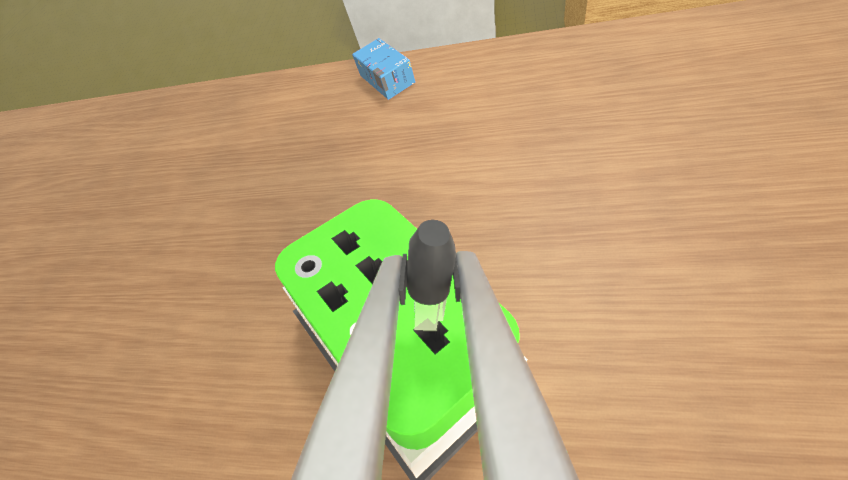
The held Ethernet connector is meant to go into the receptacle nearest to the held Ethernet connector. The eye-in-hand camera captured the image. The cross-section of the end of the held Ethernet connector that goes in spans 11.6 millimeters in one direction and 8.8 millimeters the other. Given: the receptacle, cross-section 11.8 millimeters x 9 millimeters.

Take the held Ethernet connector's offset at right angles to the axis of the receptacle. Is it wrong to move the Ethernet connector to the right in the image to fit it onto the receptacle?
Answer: No

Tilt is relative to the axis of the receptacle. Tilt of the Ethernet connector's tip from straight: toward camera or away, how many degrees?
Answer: Toward, 5°

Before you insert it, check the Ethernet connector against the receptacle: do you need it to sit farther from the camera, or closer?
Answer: Closer

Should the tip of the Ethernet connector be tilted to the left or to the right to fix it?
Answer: The tip should be tilted to the right.

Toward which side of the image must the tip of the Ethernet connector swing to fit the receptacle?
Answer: Right

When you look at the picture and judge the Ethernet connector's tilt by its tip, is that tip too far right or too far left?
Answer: The tip is too far left.

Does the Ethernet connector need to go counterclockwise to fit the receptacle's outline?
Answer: Yes

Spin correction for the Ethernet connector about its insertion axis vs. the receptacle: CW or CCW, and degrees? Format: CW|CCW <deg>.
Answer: CCW 38
